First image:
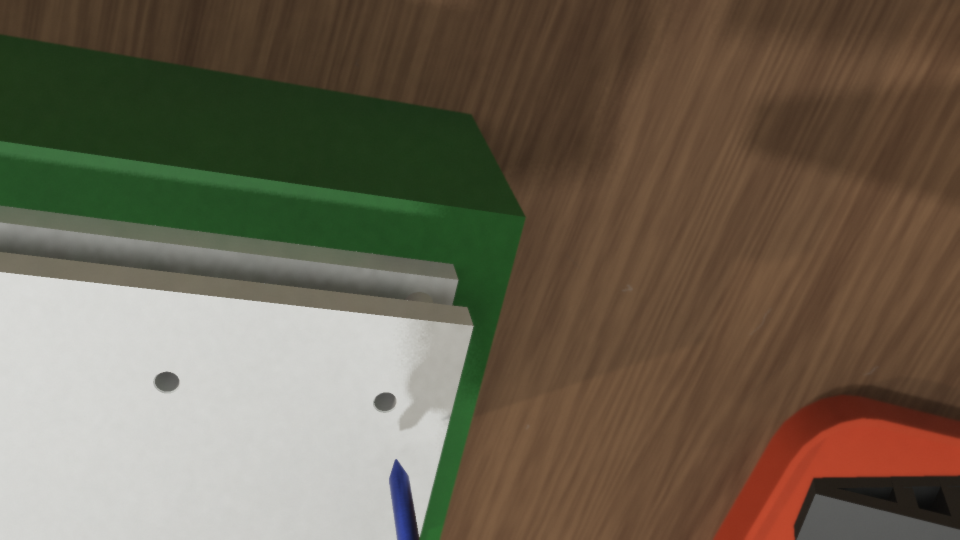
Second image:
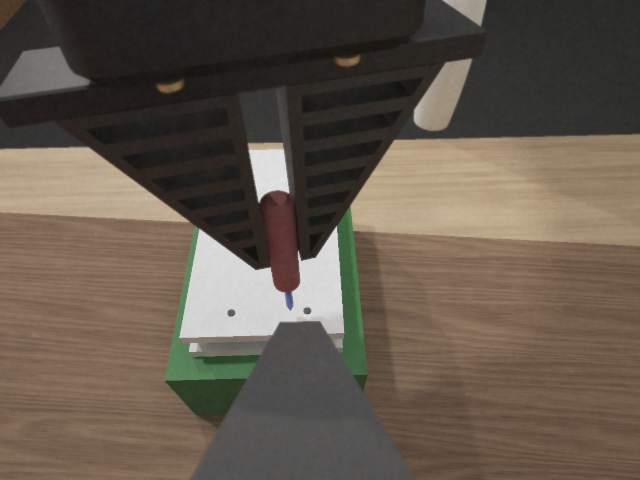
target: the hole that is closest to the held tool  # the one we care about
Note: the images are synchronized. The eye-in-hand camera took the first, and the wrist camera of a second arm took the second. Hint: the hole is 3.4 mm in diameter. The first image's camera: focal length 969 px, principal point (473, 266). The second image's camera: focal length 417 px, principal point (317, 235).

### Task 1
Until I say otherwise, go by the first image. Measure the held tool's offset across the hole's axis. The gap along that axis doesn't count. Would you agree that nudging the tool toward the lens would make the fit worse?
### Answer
No
